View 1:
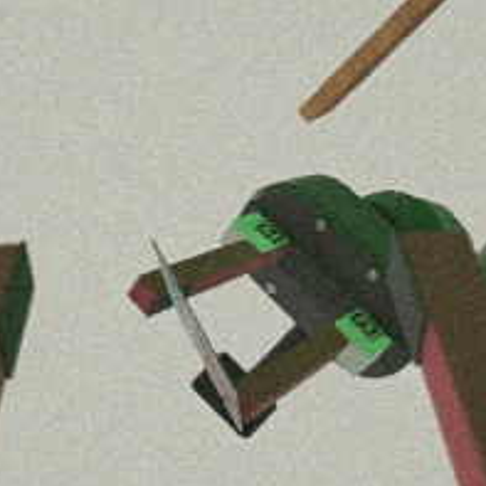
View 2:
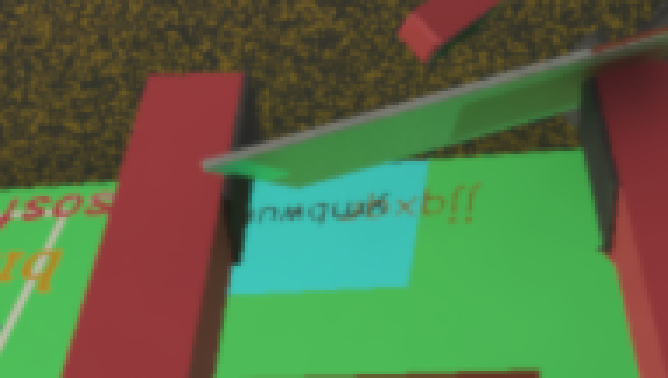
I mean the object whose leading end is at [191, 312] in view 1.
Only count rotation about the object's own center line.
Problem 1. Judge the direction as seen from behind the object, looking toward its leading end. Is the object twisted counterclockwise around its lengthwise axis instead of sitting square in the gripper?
Yes
